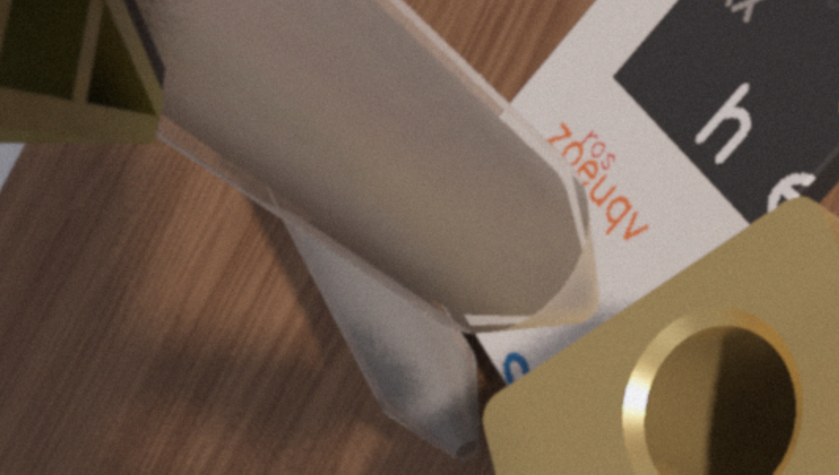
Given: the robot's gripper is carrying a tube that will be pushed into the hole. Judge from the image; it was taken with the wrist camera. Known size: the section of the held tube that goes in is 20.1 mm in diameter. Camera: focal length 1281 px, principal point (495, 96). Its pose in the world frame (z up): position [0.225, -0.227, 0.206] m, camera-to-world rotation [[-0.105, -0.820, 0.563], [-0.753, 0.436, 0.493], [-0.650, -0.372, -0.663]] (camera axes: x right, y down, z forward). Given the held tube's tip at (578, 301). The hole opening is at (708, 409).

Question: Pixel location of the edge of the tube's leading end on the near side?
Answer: (597, 308)

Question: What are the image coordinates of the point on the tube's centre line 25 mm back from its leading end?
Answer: (459, 205)

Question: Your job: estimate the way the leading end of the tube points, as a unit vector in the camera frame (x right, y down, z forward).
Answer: [0.49, 0.47, 0.73]

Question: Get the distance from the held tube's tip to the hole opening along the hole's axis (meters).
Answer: 0.022 m

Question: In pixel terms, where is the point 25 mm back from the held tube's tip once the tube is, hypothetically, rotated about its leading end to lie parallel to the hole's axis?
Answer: (418, 230)

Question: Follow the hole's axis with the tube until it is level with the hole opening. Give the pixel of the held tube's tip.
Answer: (691, 350)

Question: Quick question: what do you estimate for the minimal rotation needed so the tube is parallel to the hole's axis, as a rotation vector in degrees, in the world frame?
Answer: [-11, -2, 0]

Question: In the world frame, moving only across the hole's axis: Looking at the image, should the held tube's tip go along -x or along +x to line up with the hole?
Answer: -x

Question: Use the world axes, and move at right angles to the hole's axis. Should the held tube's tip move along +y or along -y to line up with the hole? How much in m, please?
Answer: -y, 0.001 m

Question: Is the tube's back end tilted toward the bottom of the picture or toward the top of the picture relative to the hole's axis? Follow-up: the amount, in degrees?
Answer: Up, 8.2 degrees

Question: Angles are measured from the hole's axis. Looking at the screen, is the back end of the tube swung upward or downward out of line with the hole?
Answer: upward

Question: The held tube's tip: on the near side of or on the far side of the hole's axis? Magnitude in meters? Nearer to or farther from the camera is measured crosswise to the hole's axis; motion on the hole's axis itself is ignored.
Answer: Far side, 0.005 m

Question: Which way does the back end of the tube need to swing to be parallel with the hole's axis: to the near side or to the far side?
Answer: Far side

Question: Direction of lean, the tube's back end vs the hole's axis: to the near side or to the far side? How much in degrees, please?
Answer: Near side, 7.9 degrees

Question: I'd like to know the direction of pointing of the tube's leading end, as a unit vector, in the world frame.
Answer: [-0.03, 0.20, -0.98]

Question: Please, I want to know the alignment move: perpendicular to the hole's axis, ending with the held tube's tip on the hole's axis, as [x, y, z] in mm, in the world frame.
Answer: [-7.6, -0.7, 0.0]

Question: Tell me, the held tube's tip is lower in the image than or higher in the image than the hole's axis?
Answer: Higher

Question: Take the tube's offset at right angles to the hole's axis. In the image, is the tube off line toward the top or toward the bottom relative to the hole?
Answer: Toward the top
